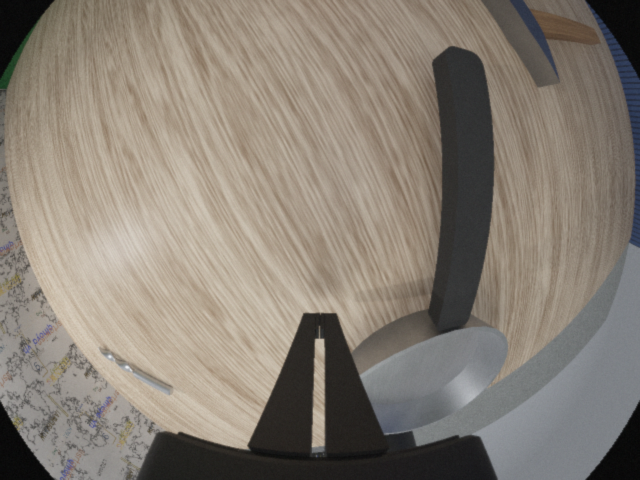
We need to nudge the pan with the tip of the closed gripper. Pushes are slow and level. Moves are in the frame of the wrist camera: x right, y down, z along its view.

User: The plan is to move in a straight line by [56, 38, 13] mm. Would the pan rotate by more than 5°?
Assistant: No.
